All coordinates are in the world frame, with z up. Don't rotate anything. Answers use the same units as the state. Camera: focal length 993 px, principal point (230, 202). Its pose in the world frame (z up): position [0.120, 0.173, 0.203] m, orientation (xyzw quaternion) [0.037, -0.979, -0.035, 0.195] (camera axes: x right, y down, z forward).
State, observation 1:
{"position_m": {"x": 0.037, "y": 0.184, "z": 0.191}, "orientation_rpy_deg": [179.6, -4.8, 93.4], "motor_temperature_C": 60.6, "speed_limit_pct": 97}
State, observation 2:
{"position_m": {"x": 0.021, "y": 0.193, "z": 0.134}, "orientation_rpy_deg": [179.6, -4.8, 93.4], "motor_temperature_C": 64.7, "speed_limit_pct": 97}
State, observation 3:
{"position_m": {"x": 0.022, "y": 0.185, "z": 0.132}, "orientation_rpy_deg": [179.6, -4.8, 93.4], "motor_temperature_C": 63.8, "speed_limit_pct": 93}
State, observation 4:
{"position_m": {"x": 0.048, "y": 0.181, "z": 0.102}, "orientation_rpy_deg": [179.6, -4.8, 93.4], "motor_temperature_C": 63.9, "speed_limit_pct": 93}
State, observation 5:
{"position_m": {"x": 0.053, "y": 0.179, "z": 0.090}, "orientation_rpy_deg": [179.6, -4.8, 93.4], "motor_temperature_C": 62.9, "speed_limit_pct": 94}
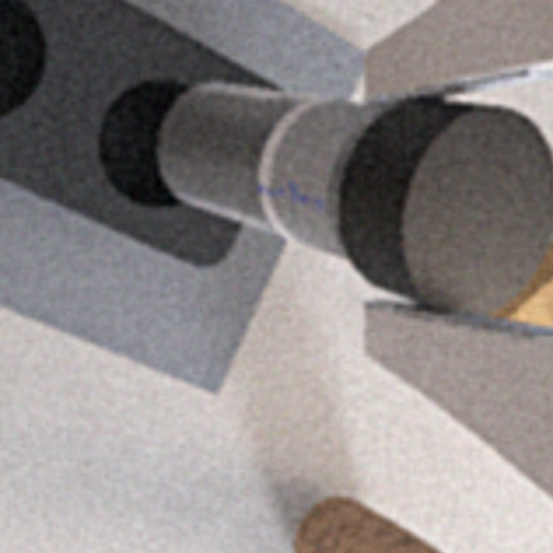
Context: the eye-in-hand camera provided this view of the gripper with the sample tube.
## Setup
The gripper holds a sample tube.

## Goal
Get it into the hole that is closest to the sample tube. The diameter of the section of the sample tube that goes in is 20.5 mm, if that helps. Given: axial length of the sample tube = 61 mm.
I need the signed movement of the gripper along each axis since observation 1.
{"x": 0.016, "y": -0.005, "z": -0.101}

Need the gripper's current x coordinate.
0.053
